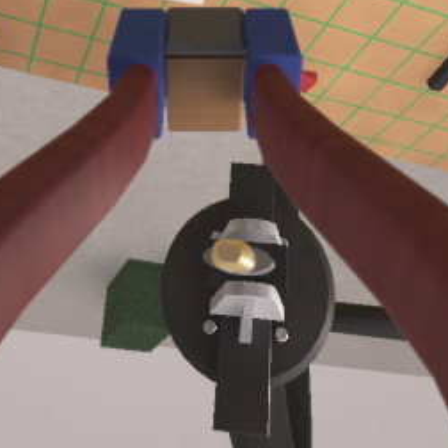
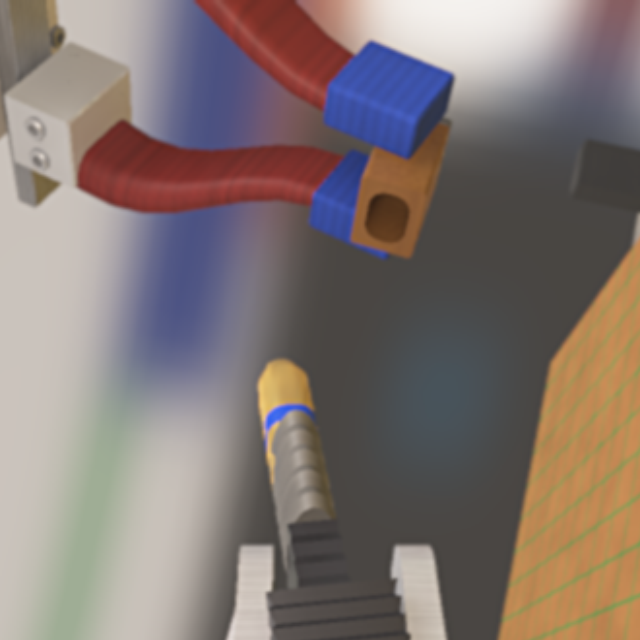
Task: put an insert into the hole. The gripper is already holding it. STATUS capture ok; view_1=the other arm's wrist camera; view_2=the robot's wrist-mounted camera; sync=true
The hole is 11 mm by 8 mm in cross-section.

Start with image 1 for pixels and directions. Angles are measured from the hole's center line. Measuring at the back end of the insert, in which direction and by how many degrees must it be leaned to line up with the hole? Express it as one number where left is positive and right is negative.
+8.3°
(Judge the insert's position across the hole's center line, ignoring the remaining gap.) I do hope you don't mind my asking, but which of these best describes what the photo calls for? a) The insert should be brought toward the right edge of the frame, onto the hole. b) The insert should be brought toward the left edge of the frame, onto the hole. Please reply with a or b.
b
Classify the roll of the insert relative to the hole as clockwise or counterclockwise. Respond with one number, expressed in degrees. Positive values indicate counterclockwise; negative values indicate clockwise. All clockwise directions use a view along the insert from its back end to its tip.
+6.7
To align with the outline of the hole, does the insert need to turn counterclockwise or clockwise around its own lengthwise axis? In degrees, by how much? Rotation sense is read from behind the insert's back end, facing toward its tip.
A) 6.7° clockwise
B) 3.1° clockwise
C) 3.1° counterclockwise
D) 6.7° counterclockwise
A
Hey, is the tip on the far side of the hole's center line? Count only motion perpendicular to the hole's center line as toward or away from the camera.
no
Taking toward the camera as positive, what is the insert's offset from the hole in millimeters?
6.1 mm
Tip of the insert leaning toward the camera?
Yes
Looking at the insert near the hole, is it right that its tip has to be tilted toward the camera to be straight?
No
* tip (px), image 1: (229, 253)
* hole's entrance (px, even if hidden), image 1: (204, 108)
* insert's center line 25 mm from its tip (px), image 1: (239, 259)
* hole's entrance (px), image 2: (387, 218)
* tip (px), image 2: (280, 375)
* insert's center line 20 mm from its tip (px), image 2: (296, 464)
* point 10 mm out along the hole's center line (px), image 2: (374, 253)
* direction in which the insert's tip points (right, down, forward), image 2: [-0.12, -0.76, 0.64]
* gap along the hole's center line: 49.9 mm
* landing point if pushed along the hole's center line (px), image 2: (359, 181)
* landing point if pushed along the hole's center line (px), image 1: (235, 132)
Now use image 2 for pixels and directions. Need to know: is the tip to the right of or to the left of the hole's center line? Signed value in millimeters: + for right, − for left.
-7.2
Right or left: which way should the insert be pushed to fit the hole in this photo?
It should be pushed to the right.
